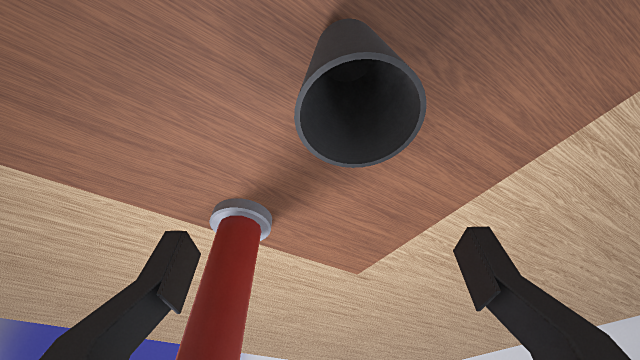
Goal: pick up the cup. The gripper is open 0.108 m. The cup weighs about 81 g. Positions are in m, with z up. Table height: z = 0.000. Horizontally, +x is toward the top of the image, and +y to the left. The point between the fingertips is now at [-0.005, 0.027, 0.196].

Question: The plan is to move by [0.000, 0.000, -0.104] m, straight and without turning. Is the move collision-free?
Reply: No.

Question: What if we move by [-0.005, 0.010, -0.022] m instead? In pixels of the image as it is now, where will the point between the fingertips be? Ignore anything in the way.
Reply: [304, 207]

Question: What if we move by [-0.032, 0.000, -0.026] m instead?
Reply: [324, 233]

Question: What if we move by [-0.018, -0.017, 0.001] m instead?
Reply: [361, 264]

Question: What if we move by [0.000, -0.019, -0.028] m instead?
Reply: [364, 191]
